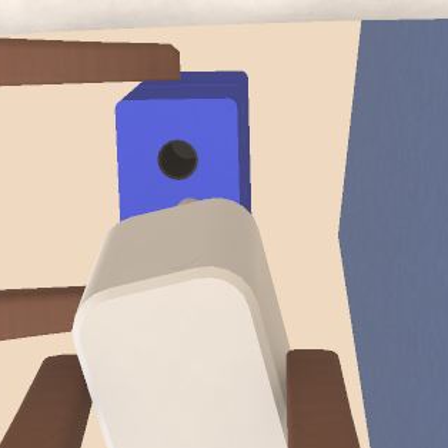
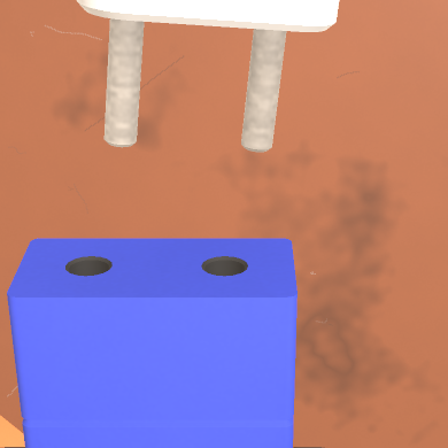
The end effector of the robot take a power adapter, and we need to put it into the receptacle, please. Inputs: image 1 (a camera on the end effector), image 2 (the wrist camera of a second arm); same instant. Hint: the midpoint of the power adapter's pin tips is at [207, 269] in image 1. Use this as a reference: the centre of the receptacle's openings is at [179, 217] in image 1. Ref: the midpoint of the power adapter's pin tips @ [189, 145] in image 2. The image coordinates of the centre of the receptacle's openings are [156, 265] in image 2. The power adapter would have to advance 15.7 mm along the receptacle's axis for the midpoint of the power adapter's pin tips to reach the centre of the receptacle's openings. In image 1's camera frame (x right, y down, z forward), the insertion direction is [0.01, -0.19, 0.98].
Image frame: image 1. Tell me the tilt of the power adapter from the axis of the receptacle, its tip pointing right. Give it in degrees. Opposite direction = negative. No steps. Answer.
-1.4
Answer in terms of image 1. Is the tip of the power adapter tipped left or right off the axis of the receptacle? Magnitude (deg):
left, 1.4°
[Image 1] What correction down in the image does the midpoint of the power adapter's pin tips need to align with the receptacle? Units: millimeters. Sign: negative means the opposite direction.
-5
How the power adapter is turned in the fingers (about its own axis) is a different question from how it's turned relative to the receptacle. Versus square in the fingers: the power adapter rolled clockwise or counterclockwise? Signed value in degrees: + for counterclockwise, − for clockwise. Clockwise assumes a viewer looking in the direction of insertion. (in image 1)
12.6
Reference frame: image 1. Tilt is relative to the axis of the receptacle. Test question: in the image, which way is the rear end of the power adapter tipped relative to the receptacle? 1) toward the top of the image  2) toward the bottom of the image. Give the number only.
2
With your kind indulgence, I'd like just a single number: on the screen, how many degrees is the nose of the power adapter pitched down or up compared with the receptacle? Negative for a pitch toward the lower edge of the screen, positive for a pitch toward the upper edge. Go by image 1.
+6.1°
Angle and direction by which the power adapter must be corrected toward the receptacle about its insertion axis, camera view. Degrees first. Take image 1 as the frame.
12.7° clockwise
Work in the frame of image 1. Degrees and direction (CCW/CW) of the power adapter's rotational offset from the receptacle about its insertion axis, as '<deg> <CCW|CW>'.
12.7 CCW
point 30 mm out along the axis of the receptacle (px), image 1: [160, 263]
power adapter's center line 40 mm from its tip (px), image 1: [192, 387]
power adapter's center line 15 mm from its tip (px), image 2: [199, 35]
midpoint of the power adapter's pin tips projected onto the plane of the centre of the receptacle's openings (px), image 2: [191, 250]
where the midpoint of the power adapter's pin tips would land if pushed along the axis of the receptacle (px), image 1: [213, 245]
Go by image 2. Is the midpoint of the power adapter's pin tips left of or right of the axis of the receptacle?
right
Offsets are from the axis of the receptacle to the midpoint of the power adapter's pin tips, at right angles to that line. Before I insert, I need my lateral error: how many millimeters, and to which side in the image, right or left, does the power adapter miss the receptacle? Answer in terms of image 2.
5 mm, right
